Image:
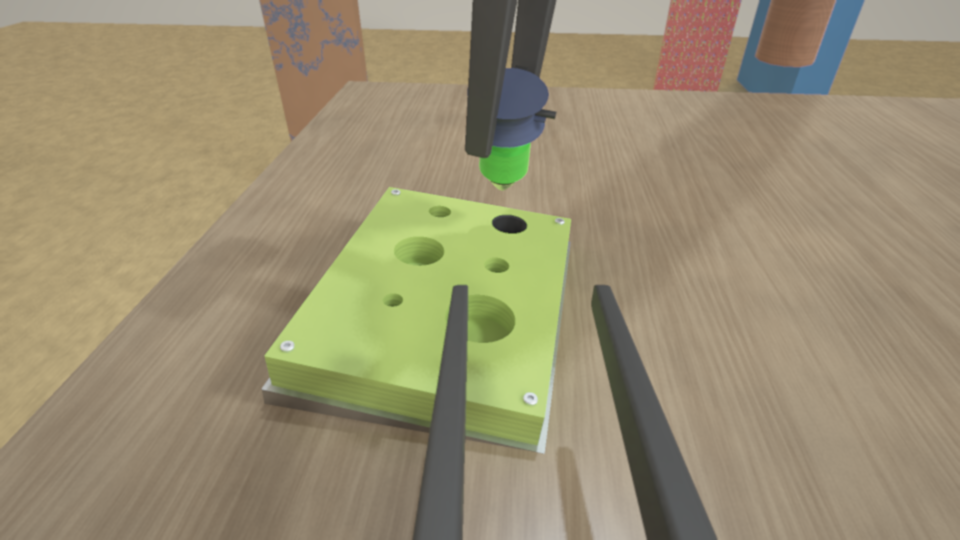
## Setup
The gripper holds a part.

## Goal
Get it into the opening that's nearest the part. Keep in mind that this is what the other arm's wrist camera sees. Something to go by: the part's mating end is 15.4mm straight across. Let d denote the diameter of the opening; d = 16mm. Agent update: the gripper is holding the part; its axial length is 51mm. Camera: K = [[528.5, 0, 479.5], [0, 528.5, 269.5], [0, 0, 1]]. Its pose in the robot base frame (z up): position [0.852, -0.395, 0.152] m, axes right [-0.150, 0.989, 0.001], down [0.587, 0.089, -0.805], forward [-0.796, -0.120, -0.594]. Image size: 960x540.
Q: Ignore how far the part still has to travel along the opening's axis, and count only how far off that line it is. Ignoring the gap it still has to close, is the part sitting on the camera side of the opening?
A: No

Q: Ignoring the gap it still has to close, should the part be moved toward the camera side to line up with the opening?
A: Yes

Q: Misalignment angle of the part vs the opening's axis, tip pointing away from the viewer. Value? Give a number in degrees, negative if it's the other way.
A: +18

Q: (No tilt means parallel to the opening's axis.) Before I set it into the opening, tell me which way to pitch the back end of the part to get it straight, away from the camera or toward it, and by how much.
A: Away from the camera by 18°

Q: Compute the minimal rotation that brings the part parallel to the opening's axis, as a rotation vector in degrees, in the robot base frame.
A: [-1, -18, 1]

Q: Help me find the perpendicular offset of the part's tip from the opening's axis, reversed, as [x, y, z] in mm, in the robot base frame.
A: [1.3, 5.6, -0.5]

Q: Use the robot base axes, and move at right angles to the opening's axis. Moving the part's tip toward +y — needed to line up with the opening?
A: Yes

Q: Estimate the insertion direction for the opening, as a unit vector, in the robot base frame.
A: [0.00, -0.08, -1.00]

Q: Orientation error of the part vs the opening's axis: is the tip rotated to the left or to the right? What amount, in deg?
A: 2° right

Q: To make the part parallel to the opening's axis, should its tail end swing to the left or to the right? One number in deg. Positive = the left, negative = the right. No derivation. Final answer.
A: -2
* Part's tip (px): (502,185)
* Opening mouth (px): (509,223)
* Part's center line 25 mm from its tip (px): (504,144)
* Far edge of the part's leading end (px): (503,180)
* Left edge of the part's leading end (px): (495,184)
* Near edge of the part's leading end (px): (501,190)
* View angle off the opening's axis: 58°
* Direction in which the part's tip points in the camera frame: [-0.01, 0.57, 0.82]

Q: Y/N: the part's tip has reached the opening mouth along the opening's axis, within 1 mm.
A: No
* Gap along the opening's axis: 19.5 mm
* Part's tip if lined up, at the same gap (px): (514,188)
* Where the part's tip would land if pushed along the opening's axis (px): (498,220)
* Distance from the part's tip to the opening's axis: 5.8 mm
